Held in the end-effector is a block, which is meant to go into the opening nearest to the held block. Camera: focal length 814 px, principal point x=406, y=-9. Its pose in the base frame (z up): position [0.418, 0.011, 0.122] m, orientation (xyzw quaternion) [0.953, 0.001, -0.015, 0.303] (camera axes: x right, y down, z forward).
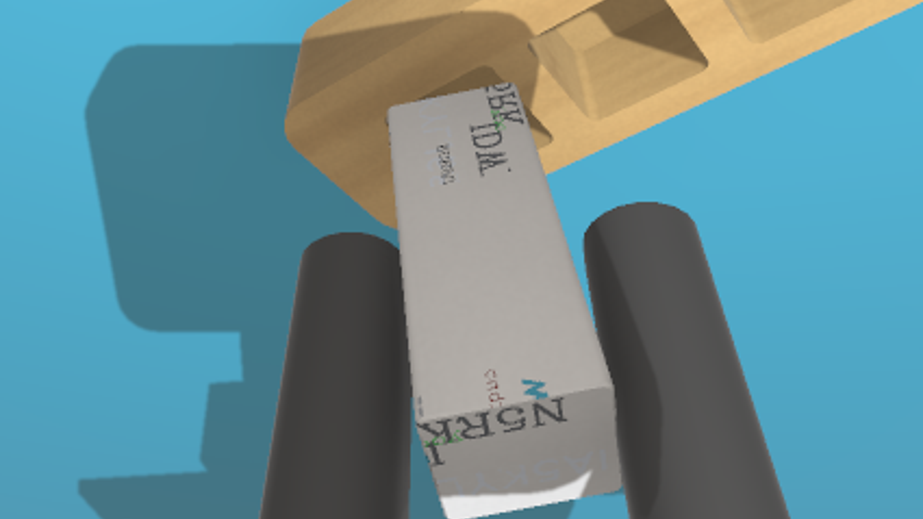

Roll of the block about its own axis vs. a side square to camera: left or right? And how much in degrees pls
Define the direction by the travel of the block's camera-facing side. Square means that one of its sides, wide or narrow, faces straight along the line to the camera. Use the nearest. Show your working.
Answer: Across its tip, its midline runs from x=398, y=155 to x=523, y=130
Square to the camera, that would run from x=398, y=155 to x=523, y=130
So it's rolled about 0°
Final answer: 0 deg
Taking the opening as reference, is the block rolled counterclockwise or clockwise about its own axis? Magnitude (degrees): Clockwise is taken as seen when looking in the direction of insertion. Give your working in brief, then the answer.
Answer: Across its tip, its midline runs from x=398, y=155 to x=523, y=130
Matched to the opening, that would run from x=410, y=174 to x=513, y=109
So it's rolled about 26° clockwise
Final answer: 26 deg clockwise
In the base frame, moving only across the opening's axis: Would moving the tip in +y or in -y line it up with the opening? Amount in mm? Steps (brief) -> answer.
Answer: Move right ≈ 1.3 mm, along [1.00, 0.06, 0.00]
Move away from the camera ≈ 2.1 mm, along [0.06, -1.00, 0.00]
y: 1.3 × 0.06 + 2.1 × -1.0 = -2.0 mm
Final answer: 2.0 mm -y
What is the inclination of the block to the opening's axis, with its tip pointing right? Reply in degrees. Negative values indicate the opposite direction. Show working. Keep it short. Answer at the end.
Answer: Tip at x=460, y=142
30 mm back along its center line: x=498, y=325
If it were straight, that would be at x=467, y=340
The difference has a component of 30.8 px right
At about 9.15 px/mm, that's 30.8 / 9.15 = 3.4 mm
Its back end leans asin(3.4 / 30) = 7° that way, so its tip points left
Final answer: -7
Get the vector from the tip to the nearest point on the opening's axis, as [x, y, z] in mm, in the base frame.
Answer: [1.4, -2.0, 0.0]
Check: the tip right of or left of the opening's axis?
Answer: left
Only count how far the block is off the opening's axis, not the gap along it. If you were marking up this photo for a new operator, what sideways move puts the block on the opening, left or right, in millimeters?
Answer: Right, 1.3 mm
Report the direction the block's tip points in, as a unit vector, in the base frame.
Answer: [-0.11, -0.09, -0.99]
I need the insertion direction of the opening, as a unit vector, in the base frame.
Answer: [0.00, 0.00, -1.00]
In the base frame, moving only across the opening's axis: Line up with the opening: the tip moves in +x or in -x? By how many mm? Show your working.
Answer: Move right ≈ 1.3 mm, along [1.00, 0.06, 0.00]
Move away from the camera ≈ 2.1 mm, along [0.06, -1.00, 0.00]
x: 1.3 × 1.0 + 2.1 × 0.06 = 1.4 mm
Final answer: 1.4 mm +x
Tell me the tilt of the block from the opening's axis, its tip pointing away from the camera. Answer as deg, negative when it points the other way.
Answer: 5
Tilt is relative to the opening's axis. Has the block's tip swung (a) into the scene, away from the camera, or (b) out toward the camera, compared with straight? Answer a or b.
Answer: a
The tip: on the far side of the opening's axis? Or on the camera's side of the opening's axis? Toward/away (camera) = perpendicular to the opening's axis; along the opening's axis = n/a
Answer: camera's side
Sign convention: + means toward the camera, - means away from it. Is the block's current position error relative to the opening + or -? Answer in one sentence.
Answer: The error is +.
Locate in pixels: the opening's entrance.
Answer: x=469, y=130
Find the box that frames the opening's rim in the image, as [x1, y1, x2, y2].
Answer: [380, 62, 557, 189]
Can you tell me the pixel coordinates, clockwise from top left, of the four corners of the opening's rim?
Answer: x=380, y=119, x=486, y=62, x=557, y=140, x=453, y=189
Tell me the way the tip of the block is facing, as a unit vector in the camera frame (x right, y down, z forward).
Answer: [-0.08, -0.50, 0.86]
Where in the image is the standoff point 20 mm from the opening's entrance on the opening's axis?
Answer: x=474, y=243
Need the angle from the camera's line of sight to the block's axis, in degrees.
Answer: 42
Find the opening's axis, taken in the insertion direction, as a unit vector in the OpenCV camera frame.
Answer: [0.03, -0.58, 0.82]
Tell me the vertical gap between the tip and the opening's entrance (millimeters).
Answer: 4.5
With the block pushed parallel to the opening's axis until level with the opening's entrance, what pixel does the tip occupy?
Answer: x=460, y=120
